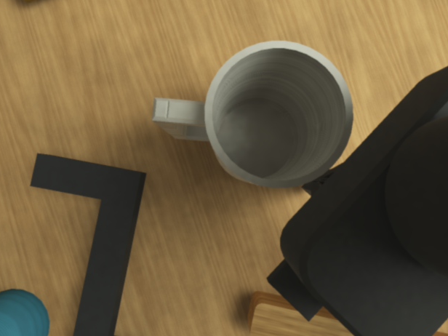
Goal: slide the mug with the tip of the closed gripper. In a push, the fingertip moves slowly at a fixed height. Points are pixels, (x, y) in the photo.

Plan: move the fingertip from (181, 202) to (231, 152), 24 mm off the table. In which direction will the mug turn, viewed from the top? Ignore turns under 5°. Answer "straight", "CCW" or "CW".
straight
